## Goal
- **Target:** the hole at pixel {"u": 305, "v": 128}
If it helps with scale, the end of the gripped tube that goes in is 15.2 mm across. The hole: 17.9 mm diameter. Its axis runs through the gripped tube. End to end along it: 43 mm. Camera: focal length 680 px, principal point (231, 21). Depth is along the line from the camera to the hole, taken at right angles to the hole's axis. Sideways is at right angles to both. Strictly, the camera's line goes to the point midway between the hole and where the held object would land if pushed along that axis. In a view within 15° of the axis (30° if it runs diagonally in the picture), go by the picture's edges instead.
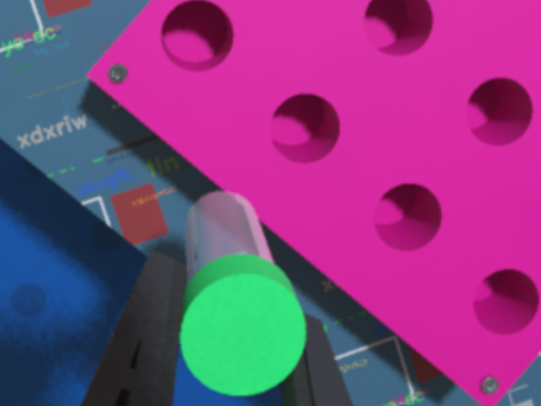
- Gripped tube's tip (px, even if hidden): (221, 225)
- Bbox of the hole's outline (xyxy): [270, 93, 340, 163]
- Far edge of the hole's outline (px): (319, 159)
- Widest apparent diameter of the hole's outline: 71 px
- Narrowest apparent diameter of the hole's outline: 69 px
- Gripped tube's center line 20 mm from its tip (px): (229, 266)
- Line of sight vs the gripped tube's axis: 21°
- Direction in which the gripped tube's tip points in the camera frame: [-0.09, -0.07, 0.99]
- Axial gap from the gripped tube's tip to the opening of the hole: 28.9 mm
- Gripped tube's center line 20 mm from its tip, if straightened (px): (229, 266)
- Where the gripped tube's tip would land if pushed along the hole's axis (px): (213, 182)
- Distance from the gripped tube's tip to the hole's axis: 26.8 mm
